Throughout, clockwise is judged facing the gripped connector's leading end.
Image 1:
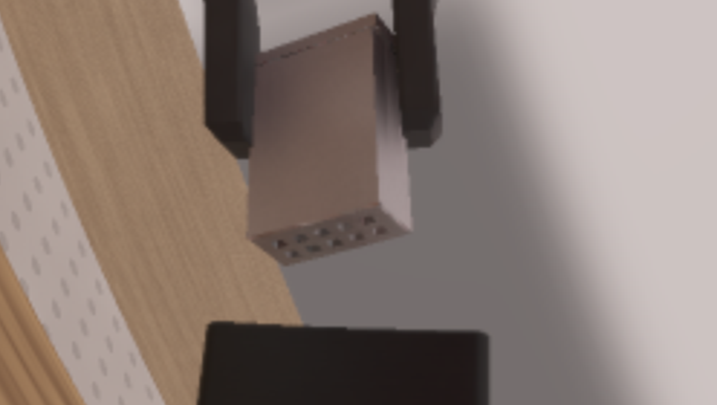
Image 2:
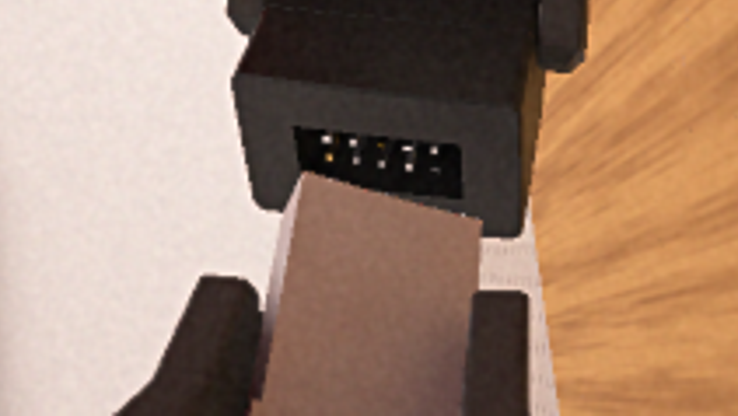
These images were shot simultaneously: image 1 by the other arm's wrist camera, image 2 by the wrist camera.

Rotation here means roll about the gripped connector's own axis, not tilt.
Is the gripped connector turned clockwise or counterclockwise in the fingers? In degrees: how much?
22° counterclockwise

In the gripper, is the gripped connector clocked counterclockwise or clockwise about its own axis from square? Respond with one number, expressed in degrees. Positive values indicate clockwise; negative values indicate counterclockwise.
-22
